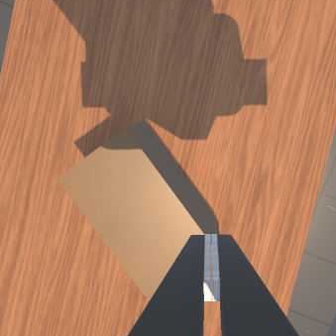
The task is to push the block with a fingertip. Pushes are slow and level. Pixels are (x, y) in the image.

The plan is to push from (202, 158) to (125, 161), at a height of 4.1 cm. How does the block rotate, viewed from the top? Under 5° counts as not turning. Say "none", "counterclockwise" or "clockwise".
counterclockwise
